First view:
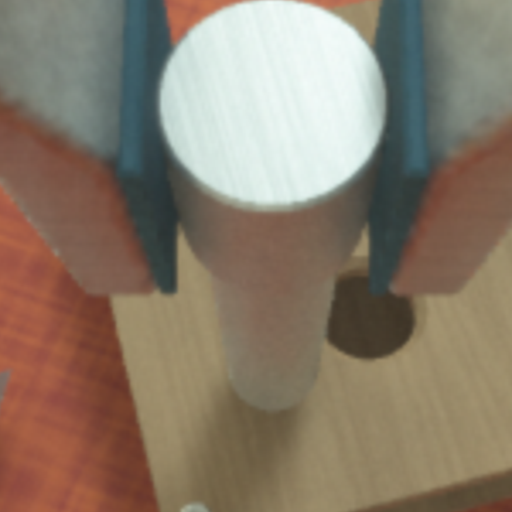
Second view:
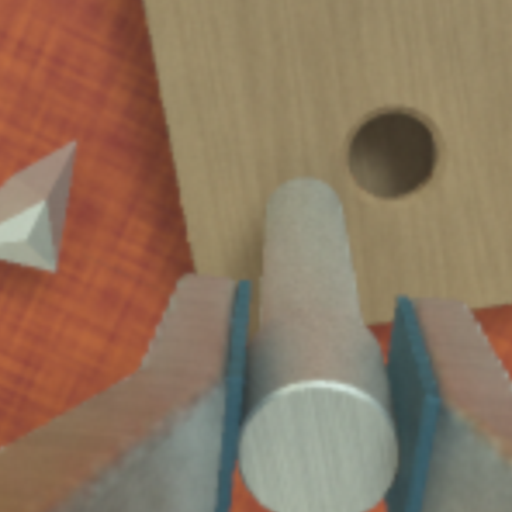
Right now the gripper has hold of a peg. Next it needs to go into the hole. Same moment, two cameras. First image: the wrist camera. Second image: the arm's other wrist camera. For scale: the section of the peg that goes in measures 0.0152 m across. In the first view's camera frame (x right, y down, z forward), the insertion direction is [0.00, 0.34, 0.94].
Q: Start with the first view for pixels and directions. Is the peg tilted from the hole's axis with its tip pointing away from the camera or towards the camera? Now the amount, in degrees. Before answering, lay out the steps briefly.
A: Tip at [273, 366]
50 mm back along its center line: [273, 260]
If it were straight, that would be at [273, 219]
The difference has a component of 40.0 px towards the camera
At about 7.61 px/mm, that's 40.0 / 7.61 = 5.3 mm
Its back end leans asin(5.3 / 50) = 6° that way, so its tip points away from the camera
=> away, 6°
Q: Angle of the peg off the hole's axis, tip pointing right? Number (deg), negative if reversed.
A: -1
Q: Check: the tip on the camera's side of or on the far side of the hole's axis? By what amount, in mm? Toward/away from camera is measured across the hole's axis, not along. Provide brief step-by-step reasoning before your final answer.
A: Tip at [273, 366], hole at [367, 309]
Gap along the axis ≈ 3.8 mm
Pushed straight in, it lands at [273, 374]
Its miss has a component of 76.6 px towards the camera
Scale that way ≈ 5.34 px/mm
Offset = 76.6 / 5.34 = 14.3 mm
=> camera's side, 14.3 mm
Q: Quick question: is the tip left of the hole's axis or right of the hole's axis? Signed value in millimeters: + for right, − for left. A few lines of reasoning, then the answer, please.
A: Tip at [273, 366], hole at [367, 309]
Gap along the axis ≈ 3.8 mm
Pushed straight in, it lands at [273, 374]
Its miss has a component of 85.6 px left
Scale that way ≈ 5.76 px/mm
Offset = 85.6 / 5.76 = 14.9 mm
=> -14.9
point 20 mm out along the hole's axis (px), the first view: [379, 257]
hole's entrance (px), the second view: [393, 158]
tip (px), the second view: [304, 214]
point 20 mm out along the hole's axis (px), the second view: [407, 176]
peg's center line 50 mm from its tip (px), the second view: [310, 321]
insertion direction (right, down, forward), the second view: [0.05, -0.23, 0.97]
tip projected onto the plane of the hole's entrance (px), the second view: [303, 210]
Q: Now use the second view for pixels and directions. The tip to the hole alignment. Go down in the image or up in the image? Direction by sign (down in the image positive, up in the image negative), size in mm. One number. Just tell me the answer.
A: -10.7
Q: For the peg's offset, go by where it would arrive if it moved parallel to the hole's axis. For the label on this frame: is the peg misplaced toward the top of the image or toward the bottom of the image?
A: Bottom
